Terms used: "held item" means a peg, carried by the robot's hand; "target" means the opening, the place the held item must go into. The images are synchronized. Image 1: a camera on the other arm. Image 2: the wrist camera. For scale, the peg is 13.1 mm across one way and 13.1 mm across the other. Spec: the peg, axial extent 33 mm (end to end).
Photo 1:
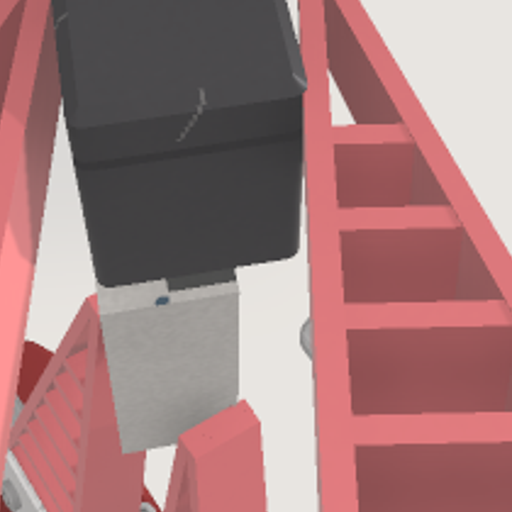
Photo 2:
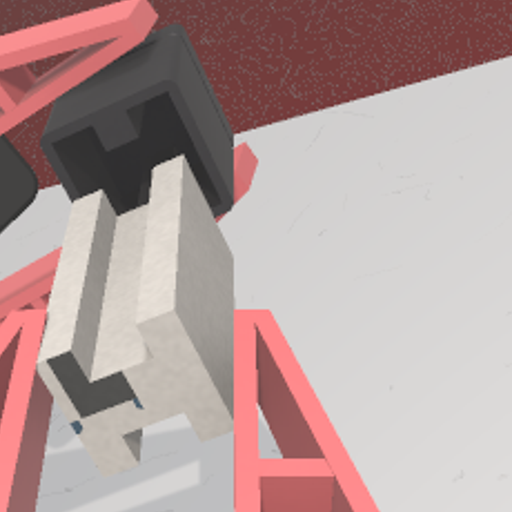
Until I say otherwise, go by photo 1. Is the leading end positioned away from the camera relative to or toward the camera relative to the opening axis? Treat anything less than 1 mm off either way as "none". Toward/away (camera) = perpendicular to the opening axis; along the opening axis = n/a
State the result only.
away

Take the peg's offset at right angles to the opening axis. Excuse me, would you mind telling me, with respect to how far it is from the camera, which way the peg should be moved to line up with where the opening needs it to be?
Nearer the camera

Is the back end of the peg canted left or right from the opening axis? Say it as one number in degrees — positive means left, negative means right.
+1

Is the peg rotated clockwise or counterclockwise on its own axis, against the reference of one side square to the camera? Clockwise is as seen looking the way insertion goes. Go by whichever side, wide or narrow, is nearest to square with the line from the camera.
clockwise

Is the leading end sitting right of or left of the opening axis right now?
left

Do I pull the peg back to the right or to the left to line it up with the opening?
right

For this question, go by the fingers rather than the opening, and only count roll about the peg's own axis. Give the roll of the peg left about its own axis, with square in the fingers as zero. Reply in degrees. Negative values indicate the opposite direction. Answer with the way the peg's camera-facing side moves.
+24
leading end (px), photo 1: (159, 242)
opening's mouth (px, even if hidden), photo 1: (185, 187)
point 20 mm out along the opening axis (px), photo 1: (193, 296)
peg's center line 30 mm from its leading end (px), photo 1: (171, 377)
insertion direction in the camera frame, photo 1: [0.01, -0.63, -0.78]
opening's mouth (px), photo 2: (137, 173)
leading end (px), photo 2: (154, 229)
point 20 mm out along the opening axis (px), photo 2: (124, 249)
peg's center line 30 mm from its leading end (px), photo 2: (139, 377)
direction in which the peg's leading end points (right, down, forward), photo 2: [0.01, -0.54, 0.84]
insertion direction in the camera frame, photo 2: [0.02, -0.53, 0.85]
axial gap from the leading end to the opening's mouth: 11 mm
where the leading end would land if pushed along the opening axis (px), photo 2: (159, 188)
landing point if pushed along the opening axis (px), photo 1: (152, 178)

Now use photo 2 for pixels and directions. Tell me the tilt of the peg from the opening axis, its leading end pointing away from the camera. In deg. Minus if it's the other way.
-1
